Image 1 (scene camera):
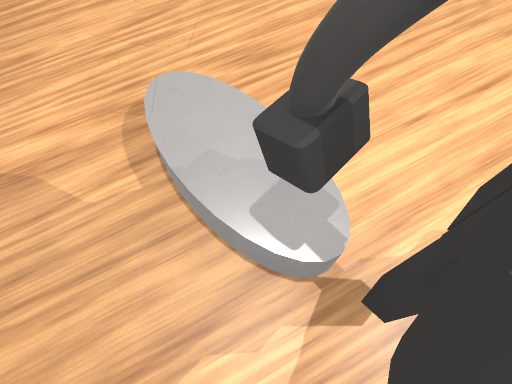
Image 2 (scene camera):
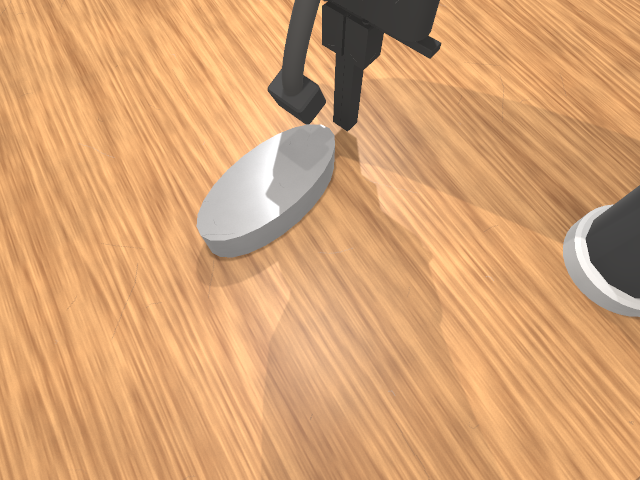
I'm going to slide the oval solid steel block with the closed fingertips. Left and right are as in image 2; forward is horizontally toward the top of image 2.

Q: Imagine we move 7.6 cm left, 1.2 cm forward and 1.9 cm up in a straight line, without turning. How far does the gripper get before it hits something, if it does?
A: All the way
